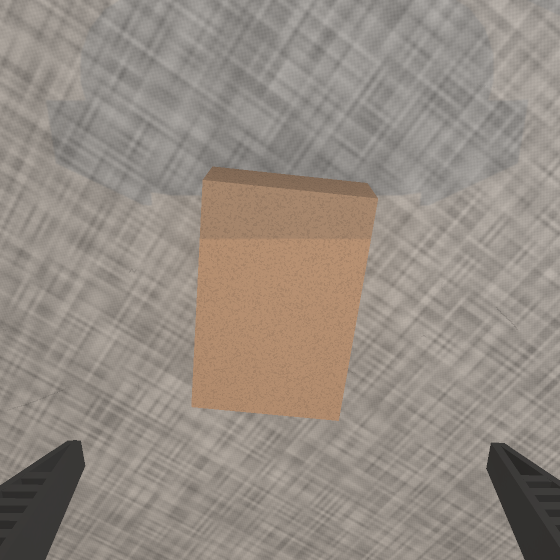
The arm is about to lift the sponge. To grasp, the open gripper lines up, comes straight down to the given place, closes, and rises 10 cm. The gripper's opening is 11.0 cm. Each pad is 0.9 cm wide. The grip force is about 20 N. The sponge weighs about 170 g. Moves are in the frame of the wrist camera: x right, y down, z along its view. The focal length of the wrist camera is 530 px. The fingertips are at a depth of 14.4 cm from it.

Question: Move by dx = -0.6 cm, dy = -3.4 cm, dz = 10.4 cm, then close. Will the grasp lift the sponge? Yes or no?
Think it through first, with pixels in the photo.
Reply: Open fingertips: [151, 307] and [387, 308]
Their height above the table: 1.0 cm
Way in: clear.
The fingers overlap it by 2.0 cm from their tips.
Width at the pads: 7.0 cm
Once gripped, the pads press on it about 5° from head-on.
Weight: about 170 g
Center of mass: [277, 297], 0.8 cm horizontally from the middle of where it's gripped
The pads can hold that.
Answer: Yes
